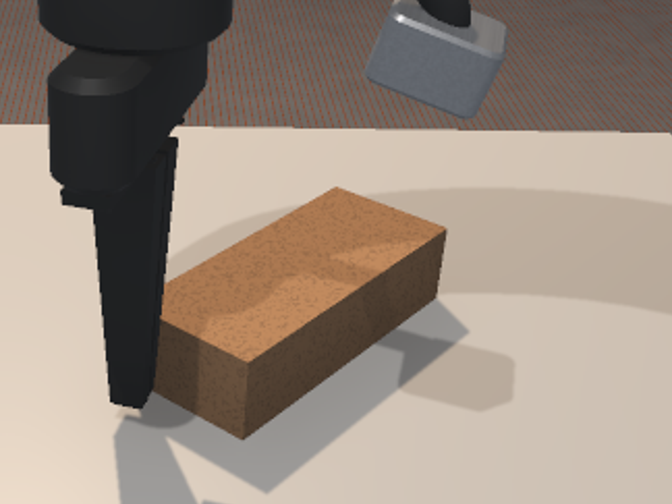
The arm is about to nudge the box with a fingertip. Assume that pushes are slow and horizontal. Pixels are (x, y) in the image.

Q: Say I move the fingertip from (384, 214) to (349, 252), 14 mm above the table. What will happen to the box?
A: It slides along with almost no turn.
